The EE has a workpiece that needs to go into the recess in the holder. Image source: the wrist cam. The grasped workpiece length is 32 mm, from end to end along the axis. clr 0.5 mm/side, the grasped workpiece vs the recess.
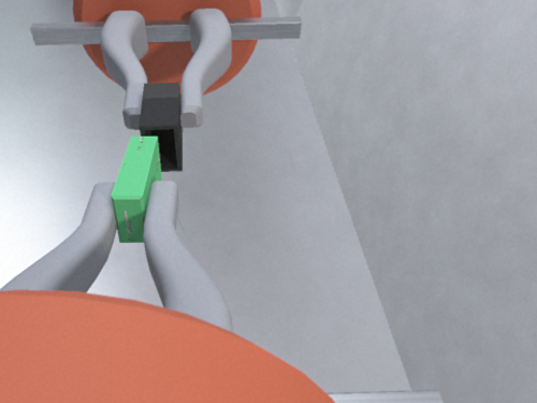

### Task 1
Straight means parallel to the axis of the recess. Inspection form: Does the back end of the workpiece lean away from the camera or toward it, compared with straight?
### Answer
The back end leans 10° toward the camera.
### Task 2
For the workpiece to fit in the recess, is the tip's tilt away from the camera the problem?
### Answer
Yes
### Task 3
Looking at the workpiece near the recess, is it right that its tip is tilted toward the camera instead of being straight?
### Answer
No
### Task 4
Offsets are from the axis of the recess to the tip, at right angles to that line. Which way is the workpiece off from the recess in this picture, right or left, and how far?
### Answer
Left, 4.3 mm
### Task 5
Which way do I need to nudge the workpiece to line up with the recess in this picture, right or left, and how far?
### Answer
Right, 4.3 mm
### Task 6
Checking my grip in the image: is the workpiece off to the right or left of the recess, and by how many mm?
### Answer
Left, 4.3 mm
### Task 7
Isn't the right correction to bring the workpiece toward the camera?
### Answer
Yes
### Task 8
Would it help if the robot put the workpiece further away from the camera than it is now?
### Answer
No
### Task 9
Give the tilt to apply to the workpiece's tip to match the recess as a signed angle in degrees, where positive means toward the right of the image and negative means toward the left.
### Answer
-5°
